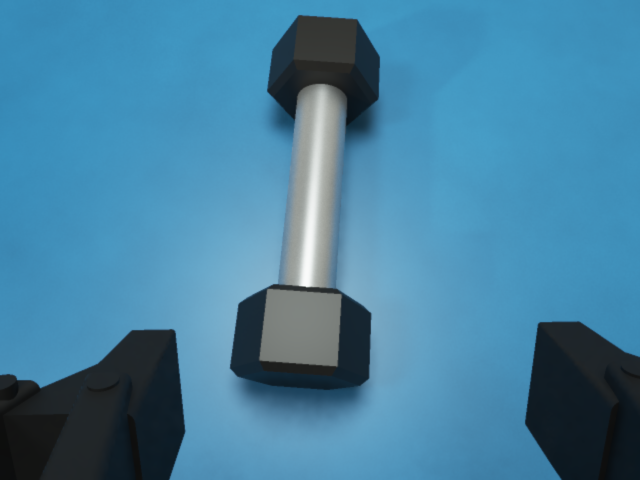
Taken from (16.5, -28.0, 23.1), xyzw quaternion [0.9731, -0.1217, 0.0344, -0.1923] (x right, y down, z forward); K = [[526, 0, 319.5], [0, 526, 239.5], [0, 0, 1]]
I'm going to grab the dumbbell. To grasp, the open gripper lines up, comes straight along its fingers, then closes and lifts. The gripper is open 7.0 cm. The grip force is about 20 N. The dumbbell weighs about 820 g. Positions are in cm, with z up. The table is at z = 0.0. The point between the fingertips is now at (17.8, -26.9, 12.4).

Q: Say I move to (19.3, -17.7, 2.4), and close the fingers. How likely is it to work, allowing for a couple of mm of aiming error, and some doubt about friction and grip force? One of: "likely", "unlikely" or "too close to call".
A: likely

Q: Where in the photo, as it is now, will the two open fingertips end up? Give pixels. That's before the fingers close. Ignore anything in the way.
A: (234, 196) and (392, 194)

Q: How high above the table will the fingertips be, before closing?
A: 2.4 cm

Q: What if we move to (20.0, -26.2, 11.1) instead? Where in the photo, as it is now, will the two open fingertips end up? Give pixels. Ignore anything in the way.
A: (286, 338) and (587, 332)

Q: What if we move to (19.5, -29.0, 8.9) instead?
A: (295, 469) and (573, 462)
